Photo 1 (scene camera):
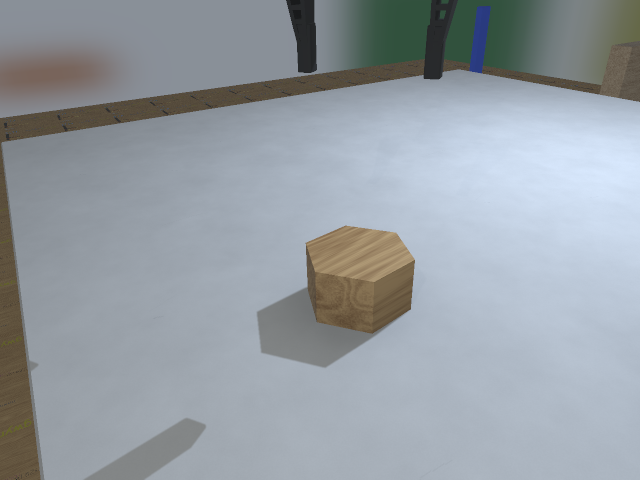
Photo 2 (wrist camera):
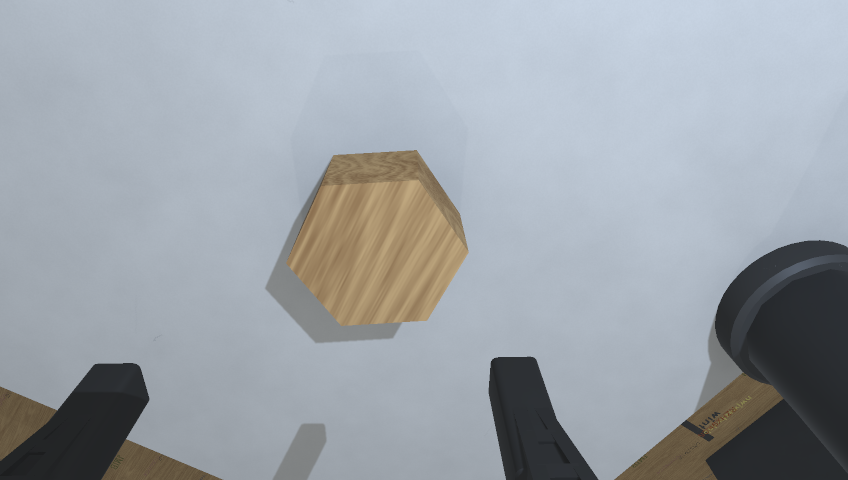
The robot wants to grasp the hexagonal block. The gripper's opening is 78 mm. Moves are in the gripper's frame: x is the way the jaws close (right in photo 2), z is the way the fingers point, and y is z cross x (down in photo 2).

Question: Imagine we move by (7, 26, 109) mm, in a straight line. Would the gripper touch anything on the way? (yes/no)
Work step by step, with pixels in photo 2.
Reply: Path of the gripper's tip: (319, 379) to (376, 256)
Height above the table: 164 mm to 54 mm
Nothing is in the way.
Answer: no
